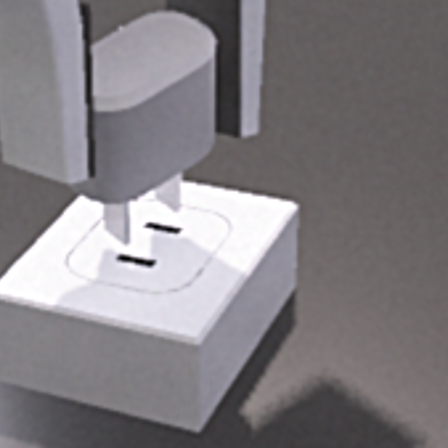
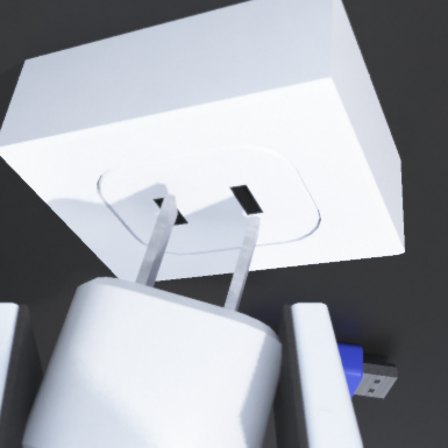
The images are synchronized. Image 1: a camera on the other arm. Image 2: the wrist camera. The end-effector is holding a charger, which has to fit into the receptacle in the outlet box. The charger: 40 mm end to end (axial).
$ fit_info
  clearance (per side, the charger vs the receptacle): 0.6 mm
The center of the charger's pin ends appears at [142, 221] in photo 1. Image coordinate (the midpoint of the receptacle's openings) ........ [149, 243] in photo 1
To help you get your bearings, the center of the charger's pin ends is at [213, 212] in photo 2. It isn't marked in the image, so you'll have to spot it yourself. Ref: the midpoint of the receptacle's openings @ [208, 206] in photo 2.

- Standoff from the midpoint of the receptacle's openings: 3.1 mm

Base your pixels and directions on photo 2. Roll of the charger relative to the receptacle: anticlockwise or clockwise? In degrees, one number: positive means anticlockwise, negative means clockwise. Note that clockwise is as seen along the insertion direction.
-25

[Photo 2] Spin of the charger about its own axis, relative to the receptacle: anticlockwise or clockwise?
Clockwise

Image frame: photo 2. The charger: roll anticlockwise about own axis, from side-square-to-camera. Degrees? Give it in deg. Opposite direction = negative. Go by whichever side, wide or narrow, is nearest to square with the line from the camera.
7
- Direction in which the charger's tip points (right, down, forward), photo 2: [0.29, -0.86, 0.41]
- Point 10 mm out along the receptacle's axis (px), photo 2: [200, 262]
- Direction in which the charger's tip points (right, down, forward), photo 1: [0.04, 0.69, 0.72]
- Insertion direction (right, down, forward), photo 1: [0.03, 0.85, 0.53]
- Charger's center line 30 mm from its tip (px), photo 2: [150, 414]

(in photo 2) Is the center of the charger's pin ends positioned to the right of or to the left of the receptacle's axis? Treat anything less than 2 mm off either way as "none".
none

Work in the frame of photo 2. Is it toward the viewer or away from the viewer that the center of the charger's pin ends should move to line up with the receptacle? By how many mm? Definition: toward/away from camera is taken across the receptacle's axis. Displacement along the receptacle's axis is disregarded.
Away, 3.1 mm

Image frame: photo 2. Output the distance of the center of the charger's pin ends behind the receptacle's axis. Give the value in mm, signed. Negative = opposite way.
-3.1
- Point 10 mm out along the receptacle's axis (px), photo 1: [148, 197]
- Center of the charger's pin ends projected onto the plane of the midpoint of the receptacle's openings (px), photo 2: [215, 195]
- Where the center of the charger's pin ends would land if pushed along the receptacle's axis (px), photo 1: [143, 235]

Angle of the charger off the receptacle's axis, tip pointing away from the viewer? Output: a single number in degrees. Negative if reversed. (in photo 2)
-11

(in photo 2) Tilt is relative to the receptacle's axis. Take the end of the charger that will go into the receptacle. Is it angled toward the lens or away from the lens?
Toward the lens

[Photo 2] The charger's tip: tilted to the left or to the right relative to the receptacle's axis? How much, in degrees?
Right, 9°

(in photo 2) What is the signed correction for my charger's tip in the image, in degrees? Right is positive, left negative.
-9°

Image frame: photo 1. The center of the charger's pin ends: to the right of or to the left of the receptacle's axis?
Left

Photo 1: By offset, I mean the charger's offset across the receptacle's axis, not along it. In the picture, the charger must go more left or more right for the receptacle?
More right
